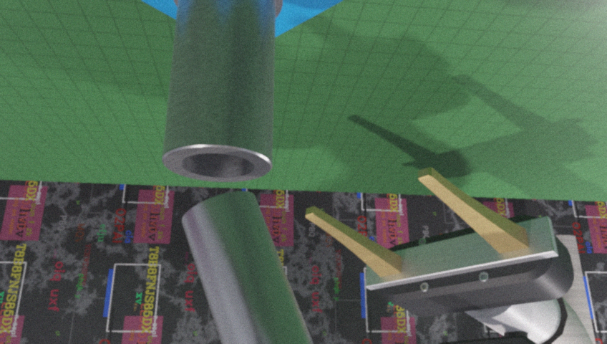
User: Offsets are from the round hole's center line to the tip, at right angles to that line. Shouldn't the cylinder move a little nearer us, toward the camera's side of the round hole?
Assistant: No
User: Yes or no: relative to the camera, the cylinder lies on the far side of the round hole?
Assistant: No
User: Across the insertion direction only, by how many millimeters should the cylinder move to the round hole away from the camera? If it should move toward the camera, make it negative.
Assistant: +3.6 mm
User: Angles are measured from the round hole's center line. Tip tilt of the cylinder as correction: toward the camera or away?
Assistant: As correction, the tip should be tilted 8° toward the camera.
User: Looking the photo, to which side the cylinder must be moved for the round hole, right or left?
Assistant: Left
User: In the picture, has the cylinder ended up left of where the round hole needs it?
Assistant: No
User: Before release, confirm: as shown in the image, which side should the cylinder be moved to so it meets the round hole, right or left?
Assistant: Left
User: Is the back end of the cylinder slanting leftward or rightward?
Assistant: It slants rightward.
